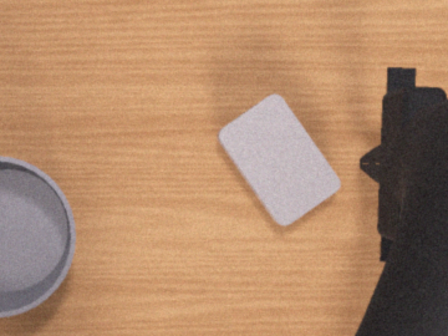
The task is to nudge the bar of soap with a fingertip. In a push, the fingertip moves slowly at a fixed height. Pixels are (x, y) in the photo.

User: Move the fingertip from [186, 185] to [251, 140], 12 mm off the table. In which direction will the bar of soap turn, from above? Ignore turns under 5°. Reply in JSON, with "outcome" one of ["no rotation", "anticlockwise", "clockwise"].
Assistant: {"outcome": "clockwise"}

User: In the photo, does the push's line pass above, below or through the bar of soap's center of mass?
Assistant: Above it

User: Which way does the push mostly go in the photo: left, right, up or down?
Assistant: right
